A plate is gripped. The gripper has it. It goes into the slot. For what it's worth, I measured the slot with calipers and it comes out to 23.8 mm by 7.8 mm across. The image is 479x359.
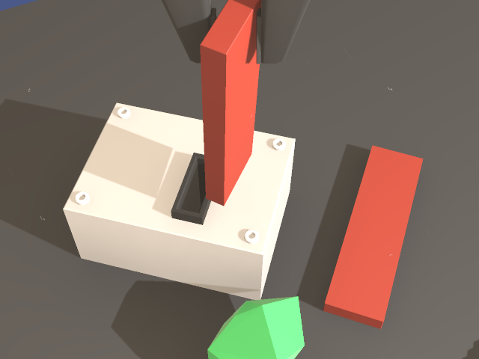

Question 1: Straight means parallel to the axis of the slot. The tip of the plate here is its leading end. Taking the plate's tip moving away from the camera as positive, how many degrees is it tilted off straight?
9°
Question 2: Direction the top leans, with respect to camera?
Toward the camera.
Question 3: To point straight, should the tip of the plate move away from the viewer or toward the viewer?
toward
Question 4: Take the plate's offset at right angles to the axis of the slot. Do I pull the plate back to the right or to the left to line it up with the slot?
left
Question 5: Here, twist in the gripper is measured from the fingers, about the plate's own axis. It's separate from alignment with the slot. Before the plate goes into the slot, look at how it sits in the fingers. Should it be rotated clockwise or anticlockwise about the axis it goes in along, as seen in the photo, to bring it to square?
It should be rotated anticlockwise.
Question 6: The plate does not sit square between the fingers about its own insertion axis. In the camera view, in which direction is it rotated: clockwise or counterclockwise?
Clockwise
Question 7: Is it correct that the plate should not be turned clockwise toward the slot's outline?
Yes
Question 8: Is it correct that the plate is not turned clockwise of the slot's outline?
No
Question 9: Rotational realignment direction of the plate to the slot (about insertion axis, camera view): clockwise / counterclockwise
counterclockwise
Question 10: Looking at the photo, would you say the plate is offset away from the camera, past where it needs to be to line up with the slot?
No
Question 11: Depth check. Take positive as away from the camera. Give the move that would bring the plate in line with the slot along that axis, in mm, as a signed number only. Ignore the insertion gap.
+6.0
